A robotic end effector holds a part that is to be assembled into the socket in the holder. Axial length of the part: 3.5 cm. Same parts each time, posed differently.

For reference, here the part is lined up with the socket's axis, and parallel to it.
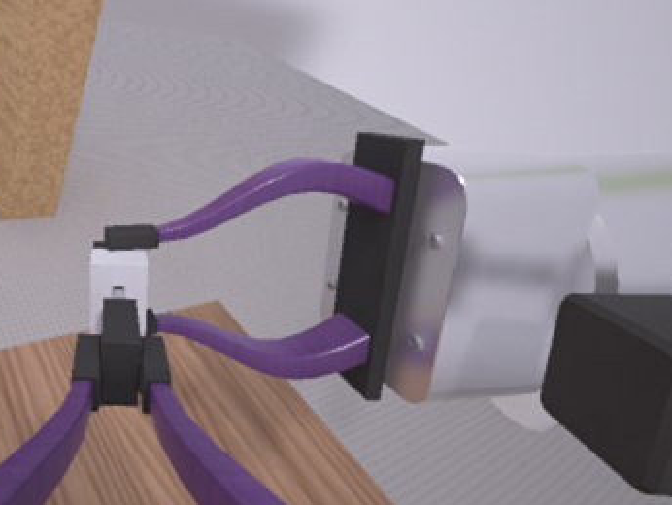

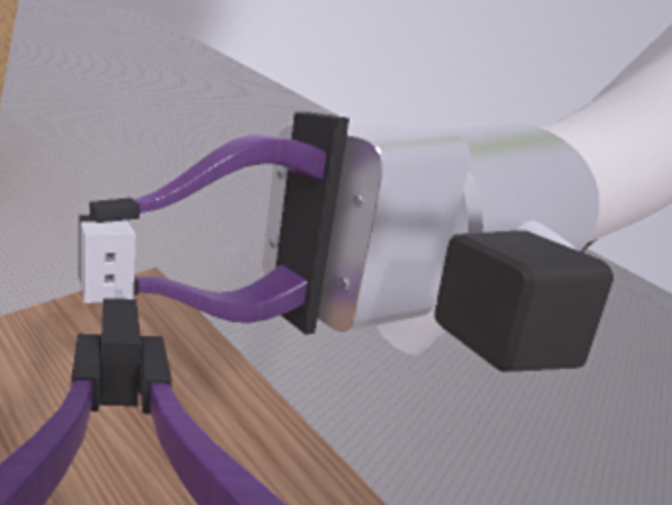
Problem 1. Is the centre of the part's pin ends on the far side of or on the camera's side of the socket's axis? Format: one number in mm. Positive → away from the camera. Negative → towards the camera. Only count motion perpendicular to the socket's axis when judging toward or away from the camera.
2

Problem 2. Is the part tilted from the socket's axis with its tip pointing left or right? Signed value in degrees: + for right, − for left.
8

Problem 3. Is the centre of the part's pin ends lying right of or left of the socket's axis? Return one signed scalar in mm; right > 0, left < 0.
-2

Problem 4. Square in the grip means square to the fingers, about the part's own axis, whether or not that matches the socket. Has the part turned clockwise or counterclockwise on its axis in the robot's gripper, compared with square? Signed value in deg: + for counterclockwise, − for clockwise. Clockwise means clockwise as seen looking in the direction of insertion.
0

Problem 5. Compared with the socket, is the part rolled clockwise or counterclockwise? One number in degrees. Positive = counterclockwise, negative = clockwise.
0
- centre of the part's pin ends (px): [118, 305]

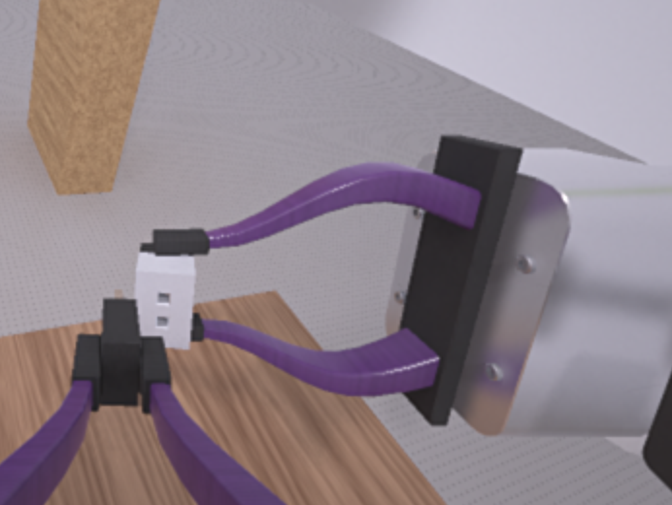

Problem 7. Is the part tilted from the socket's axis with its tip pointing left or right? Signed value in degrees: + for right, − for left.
-7

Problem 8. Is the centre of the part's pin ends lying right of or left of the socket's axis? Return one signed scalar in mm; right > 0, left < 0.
-13

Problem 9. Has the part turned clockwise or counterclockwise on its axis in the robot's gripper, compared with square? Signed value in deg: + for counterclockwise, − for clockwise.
0

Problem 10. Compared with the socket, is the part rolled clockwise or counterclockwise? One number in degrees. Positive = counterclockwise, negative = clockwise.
0
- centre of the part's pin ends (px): [118, 305]

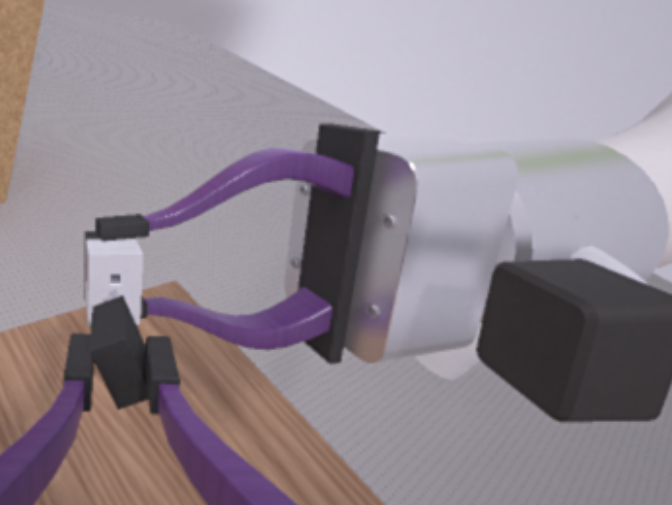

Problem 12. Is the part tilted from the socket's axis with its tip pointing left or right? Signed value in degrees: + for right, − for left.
6

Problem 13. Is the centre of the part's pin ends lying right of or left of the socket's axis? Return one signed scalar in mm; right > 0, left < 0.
0

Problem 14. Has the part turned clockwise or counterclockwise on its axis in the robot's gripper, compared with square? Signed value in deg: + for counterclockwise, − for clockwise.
24

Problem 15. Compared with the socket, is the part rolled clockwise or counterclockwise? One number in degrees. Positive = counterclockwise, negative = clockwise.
24
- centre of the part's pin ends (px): [119, 305]

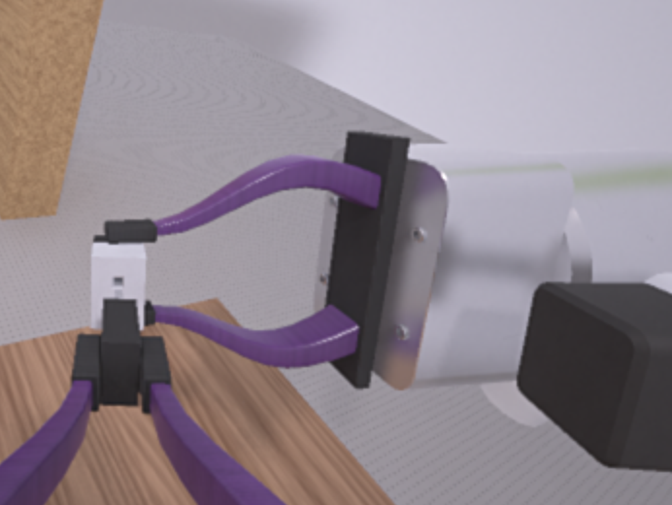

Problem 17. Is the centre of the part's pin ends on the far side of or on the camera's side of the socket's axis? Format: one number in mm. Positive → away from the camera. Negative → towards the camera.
0

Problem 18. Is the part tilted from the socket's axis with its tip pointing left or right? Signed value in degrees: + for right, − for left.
0

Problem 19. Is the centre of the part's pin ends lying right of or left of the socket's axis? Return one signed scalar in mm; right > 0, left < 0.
0

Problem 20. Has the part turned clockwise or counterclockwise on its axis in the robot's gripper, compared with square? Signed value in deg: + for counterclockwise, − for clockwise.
0

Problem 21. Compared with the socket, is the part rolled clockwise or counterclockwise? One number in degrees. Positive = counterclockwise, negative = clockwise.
0
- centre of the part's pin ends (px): [118, 305]
